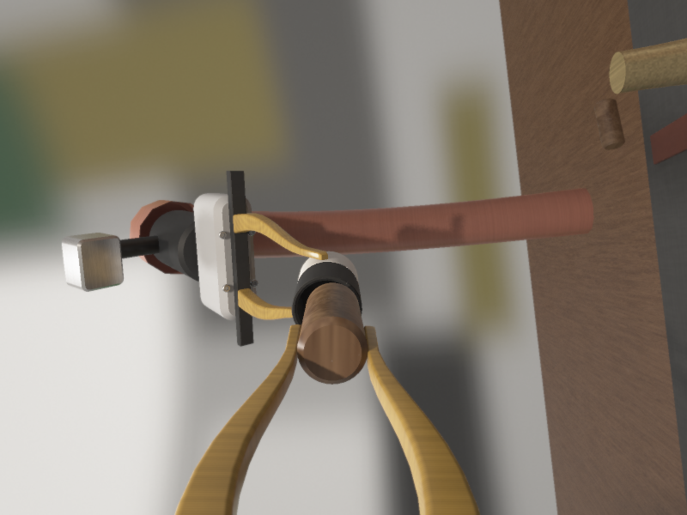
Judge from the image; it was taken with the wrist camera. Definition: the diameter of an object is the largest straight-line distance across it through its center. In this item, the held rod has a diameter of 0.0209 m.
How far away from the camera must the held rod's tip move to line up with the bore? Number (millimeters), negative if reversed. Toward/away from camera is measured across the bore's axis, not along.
4.5
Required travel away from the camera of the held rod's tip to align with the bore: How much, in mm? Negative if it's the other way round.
4.5
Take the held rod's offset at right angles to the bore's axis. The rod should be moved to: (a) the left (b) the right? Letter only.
a
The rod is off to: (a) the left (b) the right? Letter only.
b
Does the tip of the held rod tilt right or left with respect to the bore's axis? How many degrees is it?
0°
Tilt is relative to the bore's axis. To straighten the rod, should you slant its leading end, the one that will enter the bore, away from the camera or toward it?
toward
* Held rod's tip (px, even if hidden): (332, 307)
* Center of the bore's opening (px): (326, 309)
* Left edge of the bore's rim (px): (297, 308)
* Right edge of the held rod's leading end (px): (353, 308)
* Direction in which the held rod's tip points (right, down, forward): [-0.02, -0.16, 0.99]
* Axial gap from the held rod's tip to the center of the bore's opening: 9.2 mm
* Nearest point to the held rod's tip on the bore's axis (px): (326, 317)
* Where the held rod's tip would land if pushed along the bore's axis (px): (332, 299)
